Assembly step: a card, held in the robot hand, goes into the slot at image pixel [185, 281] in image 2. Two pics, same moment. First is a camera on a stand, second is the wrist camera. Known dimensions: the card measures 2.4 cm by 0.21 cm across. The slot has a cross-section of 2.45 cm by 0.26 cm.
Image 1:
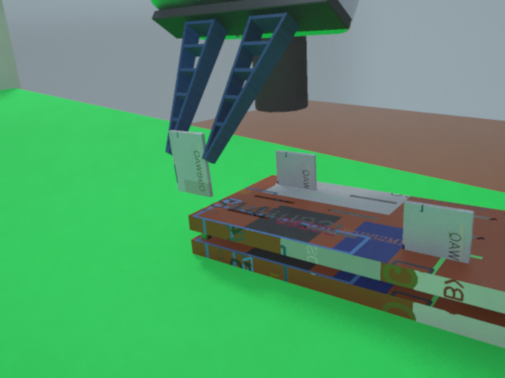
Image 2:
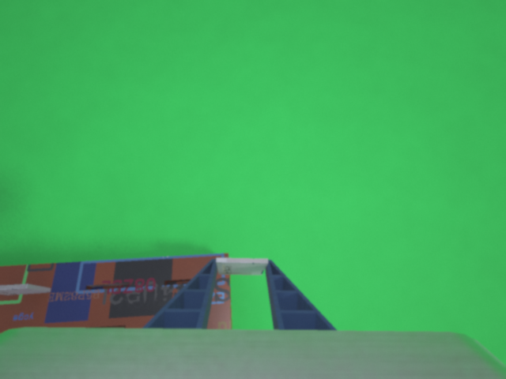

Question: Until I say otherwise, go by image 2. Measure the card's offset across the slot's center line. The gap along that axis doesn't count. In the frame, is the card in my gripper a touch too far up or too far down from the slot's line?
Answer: up
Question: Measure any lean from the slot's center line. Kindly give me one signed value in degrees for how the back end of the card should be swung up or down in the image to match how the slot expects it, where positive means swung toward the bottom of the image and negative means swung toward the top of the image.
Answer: +2°
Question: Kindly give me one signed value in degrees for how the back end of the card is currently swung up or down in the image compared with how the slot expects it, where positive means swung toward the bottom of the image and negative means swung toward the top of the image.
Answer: -2°
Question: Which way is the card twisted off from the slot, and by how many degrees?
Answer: Clockwise, 4°
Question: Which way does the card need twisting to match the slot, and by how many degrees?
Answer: Counterclockwise, 4°
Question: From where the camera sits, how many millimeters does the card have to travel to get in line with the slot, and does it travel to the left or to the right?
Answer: 31.2 mm, to the left
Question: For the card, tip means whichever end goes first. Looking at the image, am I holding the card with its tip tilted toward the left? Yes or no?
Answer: Yes
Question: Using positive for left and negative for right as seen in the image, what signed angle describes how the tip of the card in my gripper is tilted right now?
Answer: 2°
